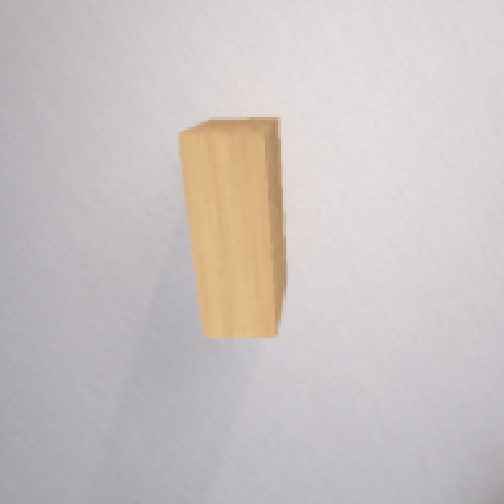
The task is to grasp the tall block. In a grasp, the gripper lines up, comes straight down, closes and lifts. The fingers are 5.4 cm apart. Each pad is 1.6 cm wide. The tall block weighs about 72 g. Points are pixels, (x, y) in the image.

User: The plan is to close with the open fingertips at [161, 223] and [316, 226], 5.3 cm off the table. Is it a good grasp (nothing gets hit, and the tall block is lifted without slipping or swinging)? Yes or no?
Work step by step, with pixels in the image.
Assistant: Way in: clear.
The fingers overlap it by 3.3 cm from their tips.
Width at the pads: 2.4 cm
Once gripped, the pads press on it head-on.
Weight: about 72 g
Center of mass: [243, 221], 0.1 cm horizontally from the middle of where it's gripped
The pads can hold that.
Answer: Yes
